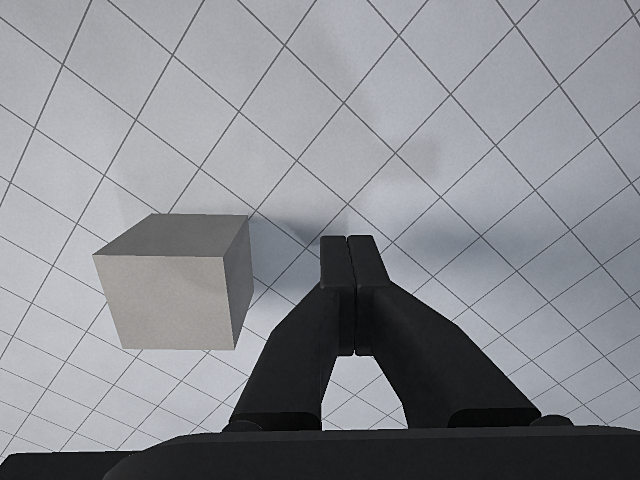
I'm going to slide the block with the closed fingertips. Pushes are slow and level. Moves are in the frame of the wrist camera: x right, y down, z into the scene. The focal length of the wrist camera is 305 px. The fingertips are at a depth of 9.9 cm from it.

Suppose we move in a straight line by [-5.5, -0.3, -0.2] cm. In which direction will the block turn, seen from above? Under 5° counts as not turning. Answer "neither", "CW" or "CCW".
CCW

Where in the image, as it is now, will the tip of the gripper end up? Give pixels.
[172, 256]

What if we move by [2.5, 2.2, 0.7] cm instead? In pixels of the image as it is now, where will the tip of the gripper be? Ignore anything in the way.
[416, 328]

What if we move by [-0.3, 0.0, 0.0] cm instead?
[336, 266]
